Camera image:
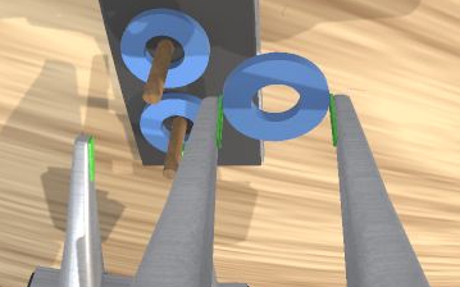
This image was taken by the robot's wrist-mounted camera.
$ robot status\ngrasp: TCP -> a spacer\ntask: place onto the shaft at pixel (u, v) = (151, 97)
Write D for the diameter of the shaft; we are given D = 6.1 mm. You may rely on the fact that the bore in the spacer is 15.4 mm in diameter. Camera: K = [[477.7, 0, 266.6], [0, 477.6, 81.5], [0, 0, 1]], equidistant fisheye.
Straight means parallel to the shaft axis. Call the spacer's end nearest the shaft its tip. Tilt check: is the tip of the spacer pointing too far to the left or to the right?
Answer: left

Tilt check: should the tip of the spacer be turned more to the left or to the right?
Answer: right

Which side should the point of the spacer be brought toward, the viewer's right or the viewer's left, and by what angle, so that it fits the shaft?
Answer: The viewer's right, 2°

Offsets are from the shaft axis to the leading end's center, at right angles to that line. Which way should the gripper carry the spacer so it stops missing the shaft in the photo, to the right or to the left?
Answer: It should carry it to the left.

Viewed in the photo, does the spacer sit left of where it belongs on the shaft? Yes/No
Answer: No

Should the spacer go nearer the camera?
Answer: No

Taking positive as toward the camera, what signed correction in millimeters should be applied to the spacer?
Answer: -10 mm
